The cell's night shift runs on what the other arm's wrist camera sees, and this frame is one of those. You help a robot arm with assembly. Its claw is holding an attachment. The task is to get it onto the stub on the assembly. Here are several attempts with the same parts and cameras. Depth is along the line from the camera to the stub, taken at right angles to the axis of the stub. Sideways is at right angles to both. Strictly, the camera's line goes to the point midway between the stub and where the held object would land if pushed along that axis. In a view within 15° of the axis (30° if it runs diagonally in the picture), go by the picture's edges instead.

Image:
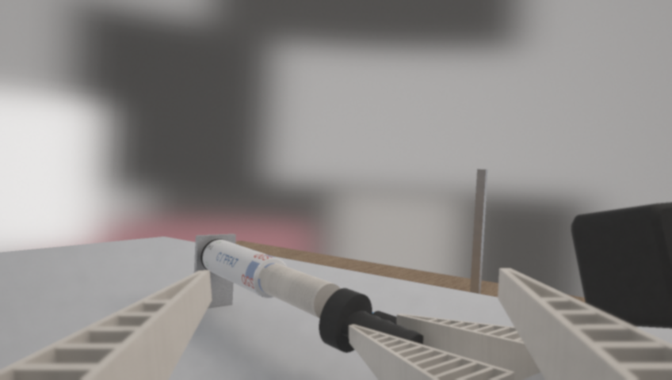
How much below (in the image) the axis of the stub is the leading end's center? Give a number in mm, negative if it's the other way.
+5

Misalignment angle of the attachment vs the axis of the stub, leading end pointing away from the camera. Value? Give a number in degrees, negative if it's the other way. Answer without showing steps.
-13.2

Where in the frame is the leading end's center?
(337, 316)

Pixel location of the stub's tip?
(328, 301)

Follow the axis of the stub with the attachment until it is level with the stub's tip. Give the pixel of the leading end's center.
(326, 311)

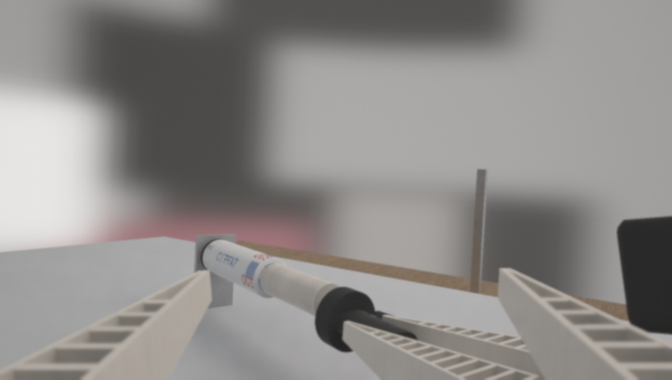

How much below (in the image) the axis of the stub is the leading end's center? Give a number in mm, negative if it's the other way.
+5

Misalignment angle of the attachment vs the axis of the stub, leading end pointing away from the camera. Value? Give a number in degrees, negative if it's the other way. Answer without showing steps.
+1.5

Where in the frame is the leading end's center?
(338, 315)

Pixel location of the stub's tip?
(328, 301)

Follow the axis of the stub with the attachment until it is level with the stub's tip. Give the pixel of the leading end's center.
(324, 309)

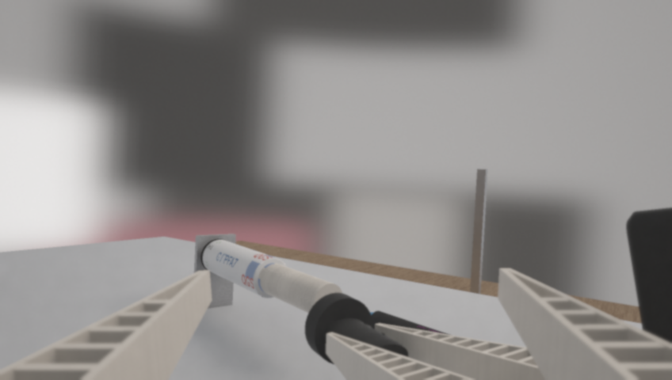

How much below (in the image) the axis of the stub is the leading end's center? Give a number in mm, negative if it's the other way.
+10

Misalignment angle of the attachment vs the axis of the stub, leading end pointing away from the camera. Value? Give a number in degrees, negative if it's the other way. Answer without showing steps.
+9.7

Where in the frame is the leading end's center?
(333, 324)

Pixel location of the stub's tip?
(328, 301)

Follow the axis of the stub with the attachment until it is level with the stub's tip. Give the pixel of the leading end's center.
(304, 310)

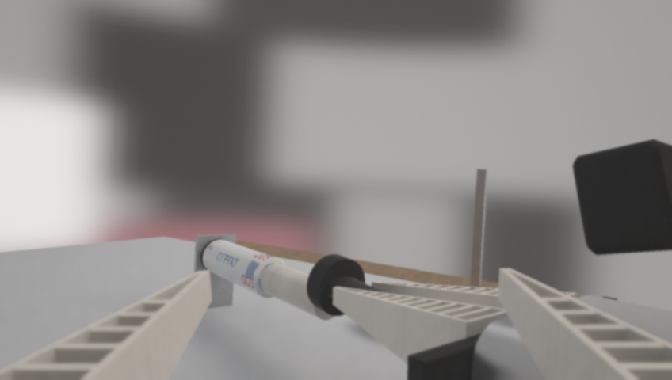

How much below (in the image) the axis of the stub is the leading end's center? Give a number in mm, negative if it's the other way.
-11

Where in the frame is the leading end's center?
(330, 281)

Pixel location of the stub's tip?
(328, 301)

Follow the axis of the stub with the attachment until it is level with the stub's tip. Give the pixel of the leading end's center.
(328, 281)

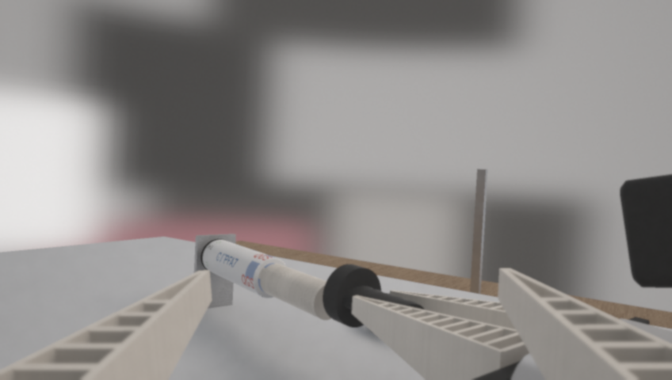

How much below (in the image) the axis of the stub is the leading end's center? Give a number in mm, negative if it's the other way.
-8

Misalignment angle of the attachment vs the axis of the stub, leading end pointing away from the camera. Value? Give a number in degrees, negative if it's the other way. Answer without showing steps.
0.0

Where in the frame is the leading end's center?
(345, 292)

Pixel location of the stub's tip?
(328, 301)

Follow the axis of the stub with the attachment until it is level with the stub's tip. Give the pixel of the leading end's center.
(332, 287)
